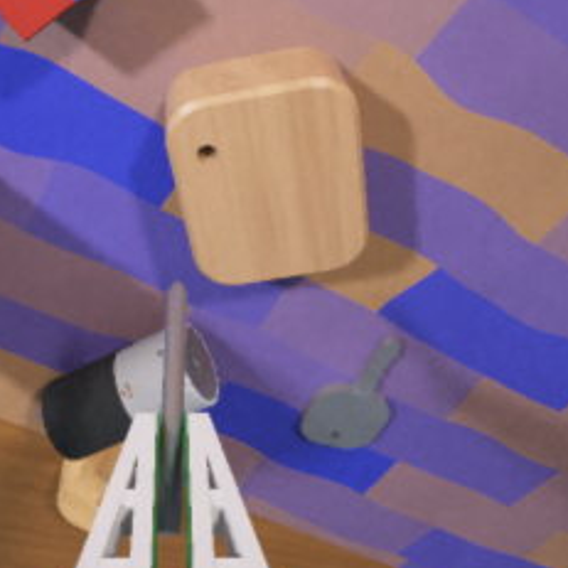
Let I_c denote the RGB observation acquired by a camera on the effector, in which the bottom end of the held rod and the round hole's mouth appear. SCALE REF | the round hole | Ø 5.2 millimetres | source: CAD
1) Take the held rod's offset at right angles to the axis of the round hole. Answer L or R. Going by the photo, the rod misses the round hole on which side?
L
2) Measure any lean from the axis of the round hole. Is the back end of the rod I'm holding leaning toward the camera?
No.
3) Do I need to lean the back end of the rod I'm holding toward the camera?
Yes.
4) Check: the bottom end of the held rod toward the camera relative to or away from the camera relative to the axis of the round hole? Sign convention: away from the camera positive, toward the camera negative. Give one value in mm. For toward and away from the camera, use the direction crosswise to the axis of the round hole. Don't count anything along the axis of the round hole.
8.5
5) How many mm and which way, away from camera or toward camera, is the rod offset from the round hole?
8.5 mm away from the camera.
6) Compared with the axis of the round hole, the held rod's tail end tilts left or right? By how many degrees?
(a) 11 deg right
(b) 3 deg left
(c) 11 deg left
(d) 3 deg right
b
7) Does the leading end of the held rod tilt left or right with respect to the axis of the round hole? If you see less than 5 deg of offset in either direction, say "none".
none
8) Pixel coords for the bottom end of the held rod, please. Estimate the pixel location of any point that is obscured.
(177, 283)
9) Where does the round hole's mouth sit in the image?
(207, 154)
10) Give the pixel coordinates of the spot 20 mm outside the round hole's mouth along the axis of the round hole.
(211, 202)
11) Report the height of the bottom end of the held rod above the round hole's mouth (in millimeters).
35.7 mm
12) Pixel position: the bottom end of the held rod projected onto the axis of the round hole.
(215, 248)
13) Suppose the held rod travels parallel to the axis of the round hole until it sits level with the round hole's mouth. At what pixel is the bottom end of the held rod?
(176, 185)
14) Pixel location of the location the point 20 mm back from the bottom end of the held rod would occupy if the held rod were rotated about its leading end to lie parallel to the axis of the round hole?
(178, 362)
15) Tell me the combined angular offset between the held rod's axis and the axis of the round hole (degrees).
22 deg
